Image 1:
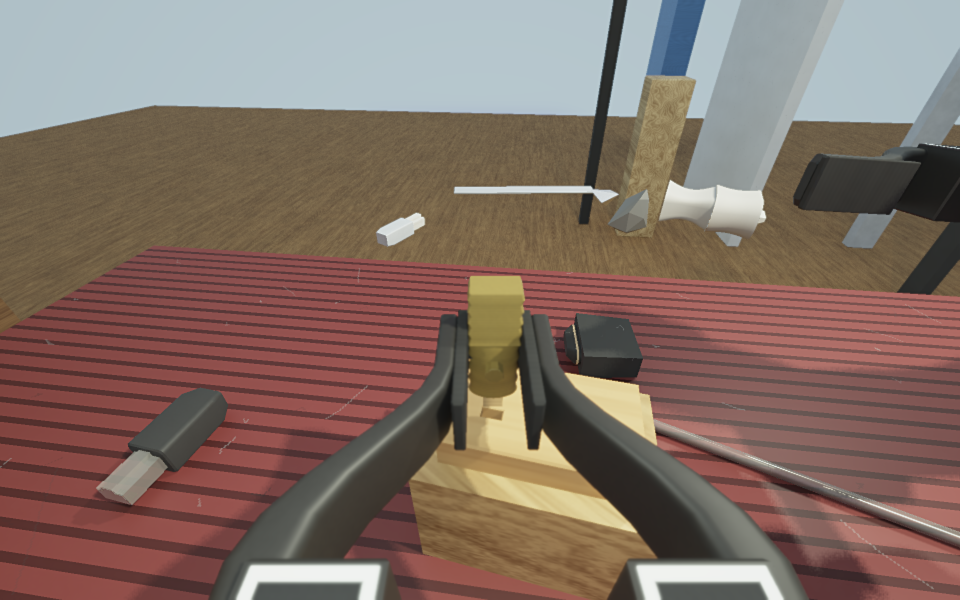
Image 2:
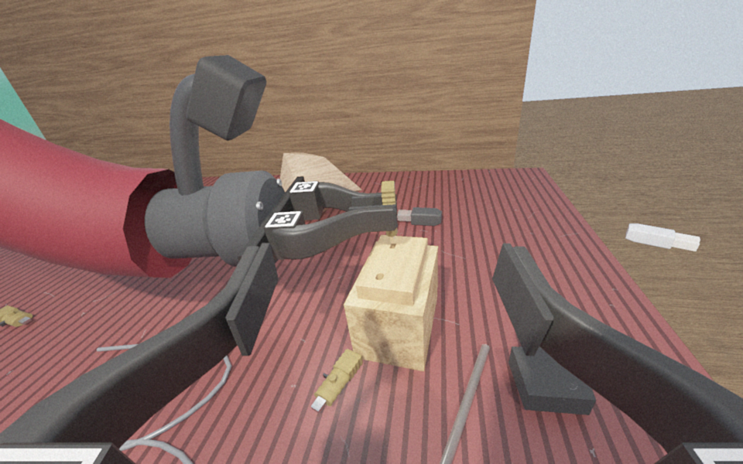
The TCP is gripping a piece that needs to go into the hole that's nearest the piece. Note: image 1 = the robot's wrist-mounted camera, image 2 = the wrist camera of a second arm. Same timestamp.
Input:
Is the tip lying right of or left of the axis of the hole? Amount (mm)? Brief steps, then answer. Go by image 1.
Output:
Tip at (492, 403), hole at (491, 413)
Gap along the axis ≈ 4.2 mm
Pushed straight in, it lands at (492, 413)
Its miss has a component of 0.7 px right
Scale that way ≈ 3.62 px/mm
Offset = 0.7 / 3.62 = 0.2 mm
Final answer: 0.2 mm right
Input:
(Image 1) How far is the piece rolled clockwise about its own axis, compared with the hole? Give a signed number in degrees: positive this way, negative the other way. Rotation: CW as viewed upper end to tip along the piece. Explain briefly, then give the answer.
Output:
Across its tip, its midline runs from (482, 403) to (502, 403)
Matched to the hole, that would run from (483, 401) to (502, 404)
So it's rolled about 13° counterclockwise
Final answer: -13
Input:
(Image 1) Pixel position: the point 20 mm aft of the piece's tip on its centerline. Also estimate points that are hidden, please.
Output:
(494, 348)
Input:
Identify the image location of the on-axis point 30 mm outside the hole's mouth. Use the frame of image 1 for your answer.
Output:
(493, 329)
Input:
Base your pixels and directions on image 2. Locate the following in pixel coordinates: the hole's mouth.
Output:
(392, 245)
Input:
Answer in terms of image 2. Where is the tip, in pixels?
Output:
(392, 240)
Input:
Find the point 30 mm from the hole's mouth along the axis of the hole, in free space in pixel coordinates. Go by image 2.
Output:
(389, 204)
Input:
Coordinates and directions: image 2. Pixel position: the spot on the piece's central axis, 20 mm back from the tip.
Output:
(390, 212)
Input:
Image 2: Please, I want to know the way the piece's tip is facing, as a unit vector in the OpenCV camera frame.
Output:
[0.10, 0.85, 0.51]
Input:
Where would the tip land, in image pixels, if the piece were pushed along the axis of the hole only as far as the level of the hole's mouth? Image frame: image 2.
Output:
(392, 245)
